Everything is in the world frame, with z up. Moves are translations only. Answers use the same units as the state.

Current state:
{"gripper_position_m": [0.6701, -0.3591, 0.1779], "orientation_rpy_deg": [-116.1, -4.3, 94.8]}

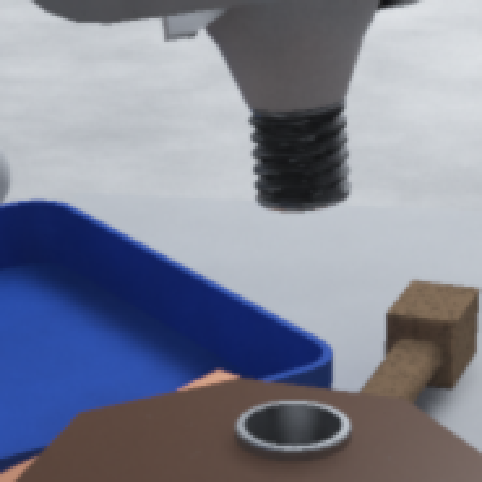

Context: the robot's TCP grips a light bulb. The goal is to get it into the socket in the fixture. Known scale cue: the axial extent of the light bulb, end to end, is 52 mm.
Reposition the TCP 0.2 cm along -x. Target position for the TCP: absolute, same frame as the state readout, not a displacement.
[0.6681, -0.3591, 0.1779]

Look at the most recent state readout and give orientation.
[-116.1, -4.3, 94.8]
